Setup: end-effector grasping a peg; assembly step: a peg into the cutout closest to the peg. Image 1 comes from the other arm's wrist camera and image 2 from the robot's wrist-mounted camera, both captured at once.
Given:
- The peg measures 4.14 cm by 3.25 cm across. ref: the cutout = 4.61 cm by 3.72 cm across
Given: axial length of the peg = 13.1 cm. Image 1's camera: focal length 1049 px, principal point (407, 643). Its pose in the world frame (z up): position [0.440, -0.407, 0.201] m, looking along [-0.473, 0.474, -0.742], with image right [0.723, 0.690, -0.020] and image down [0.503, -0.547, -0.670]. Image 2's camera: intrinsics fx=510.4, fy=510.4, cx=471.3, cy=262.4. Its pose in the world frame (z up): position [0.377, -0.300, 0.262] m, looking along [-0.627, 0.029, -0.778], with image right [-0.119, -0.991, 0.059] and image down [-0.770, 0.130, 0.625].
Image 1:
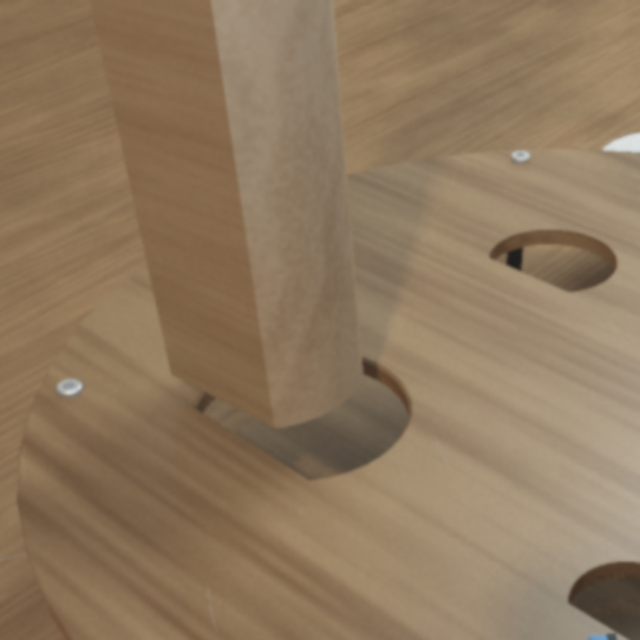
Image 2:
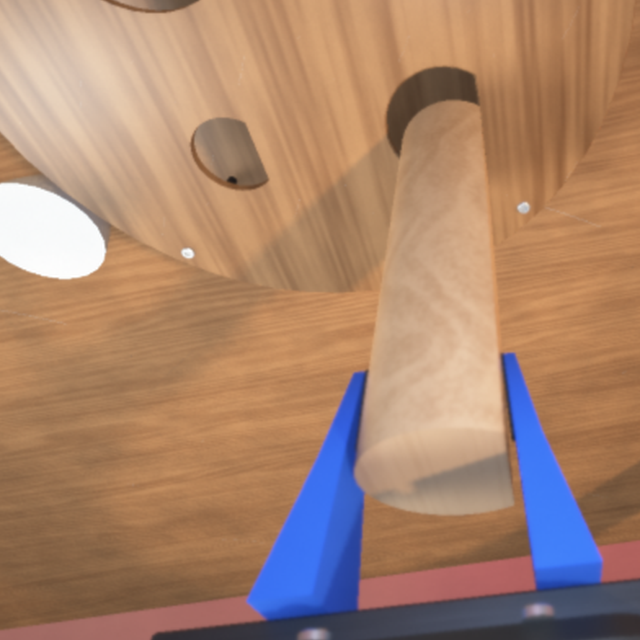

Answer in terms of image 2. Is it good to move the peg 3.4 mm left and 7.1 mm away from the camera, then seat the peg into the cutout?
No. That move goes the wrong way. Tilt the peg's rear end 2 degrees right and 5 degrees towards the camera, pivoting on its tip. Move the peg 3.4 mm left and 7.1 mm towards the camera. Then push it straight in.
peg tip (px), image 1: (264, 377)
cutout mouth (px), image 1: (300, 410)
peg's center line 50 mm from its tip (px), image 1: (226, 124)
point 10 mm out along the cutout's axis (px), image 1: (296, 370)
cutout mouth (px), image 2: (444, 126)
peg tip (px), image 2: (454, 149)
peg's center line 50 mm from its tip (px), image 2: (454, 230)
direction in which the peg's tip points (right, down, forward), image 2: [-0.02, -0.69, 0.73]
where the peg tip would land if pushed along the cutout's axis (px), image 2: (454, 142)
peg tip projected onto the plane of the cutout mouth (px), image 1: (268, 402)
